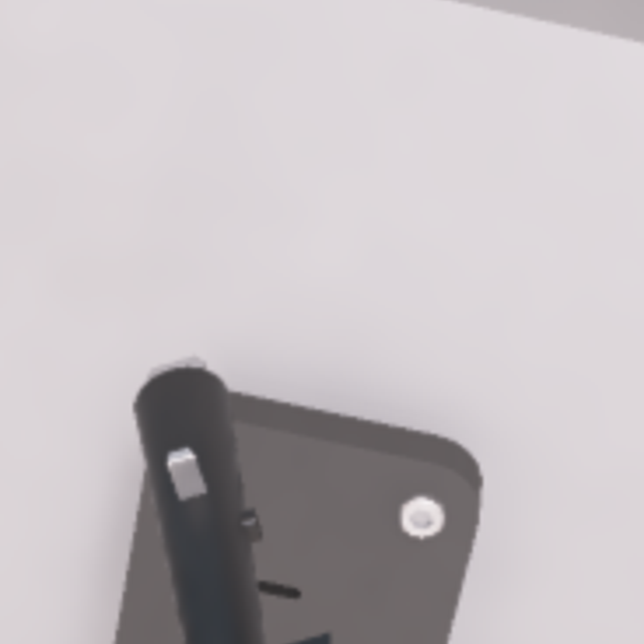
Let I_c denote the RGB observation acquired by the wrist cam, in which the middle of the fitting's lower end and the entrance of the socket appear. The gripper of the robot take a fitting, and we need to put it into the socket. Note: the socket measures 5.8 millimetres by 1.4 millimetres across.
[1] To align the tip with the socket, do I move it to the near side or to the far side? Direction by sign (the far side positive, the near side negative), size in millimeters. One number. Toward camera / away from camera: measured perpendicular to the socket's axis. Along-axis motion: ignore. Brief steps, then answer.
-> Tip at (174, 365), socket at (271, 588)
Gap along the axis ≈ 5.0 mm
Pushed straight in, it lands at (183, 340)
Its miss has a component of 216.1 px to the near side
Scale that way ≈ 9.03 px/mm
Offset = 216.1 / 9.03 = 23.9 mm
=> 23.9
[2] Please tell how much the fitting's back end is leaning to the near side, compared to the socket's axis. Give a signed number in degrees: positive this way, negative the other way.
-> 0
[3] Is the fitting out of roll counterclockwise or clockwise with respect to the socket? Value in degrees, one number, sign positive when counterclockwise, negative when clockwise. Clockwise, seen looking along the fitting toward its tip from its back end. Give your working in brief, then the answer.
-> Across its tip, its midline runs from (150, 372) to (198, 358)
Matched to the socket, that would run from (150, 364) to (199, 367)
So it's rolled about 25° counterclockwise
=> 25
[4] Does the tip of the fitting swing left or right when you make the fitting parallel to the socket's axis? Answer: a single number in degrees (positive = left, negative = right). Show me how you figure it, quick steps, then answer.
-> Tip at (174, 365)
30 mm back along its center line: (212, 570)
If it were straight, that would be at (110, 548)
The difference has a component of 103.8 px right
At about 12.86 px/mm, that's 103.8 / 12.86 = 8.1 mm
Its back end leans asin(8.1 / 30) = 16° that way, so its tip points left
=> -16
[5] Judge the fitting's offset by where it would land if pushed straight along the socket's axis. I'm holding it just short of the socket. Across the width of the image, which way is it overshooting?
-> To the left.
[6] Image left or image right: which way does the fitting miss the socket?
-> Image left
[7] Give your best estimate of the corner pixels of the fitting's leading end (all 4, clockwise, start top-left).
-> (149, 368), (197, 354), (199, 363), (152, 377)
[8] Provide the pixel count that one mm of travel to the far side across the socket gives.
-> 8.6
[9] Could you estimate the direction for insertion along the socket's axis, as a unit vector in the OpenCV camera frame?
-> [0.06, -0.44, 0.90]
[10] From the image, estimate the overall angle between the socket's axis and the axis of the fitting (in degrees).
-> 16°
